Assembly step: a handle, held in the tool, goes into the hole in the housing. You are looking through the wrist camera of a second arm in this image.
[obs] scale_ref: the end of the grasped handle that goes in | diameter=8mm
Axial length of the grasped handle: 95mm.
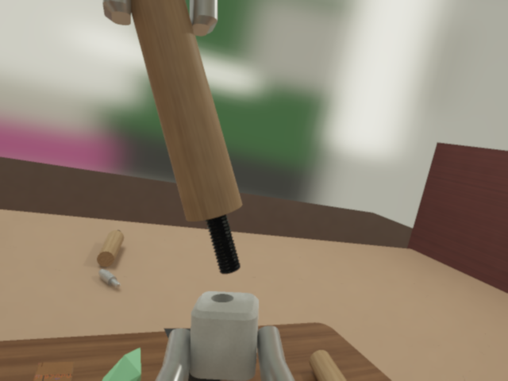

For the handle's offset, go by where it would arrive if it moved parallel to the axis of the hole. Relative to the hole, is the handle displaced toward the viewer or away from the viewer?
Toward the viewer
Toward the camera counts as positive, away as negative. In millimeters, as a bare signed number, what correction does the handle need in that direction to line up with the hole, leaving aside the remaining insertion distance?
-6.6
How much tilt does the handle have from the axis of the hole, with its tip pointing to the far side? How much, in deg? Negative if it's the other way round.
4
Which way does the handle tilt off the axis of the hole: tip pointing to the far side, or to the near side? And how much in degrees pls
4 degrees to the far side
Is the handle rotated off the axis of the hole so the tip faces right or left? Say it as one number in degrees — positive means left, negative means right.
-16
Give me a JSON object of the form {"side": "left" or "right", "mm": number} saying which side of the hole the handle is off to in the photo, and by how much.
{"side": "right", "mm": 2.6}
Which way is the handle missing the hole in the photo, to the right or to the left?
It's missing it to the right.
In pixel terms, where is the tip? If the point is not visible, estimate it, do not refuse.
(230, 269)
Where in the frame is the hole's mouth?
(222, 298)
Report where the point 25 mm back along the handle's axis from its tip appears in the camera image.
(212, 203)
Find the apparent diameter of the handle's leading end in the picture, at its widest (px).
22
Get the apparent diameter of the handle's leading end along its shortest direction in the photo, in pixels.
8
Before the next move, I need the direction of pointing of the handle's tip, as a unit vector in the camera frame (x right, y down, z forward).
[0.24, 0.96, 0.15]
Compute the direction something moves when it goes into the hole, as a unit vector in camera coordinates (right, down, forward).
[-0.03, 1.00, 0.07]
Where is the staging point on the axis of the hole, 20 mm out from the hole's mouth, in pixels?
(223, 245)
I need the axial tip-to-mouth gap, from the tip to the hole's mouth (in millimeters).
13.0
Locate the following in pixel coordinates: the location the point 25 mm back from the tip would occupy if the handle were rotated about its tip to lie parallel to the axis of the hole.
(232, 200)
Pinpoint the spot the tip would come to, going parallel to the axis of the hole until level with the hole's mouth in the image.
(229, 305)
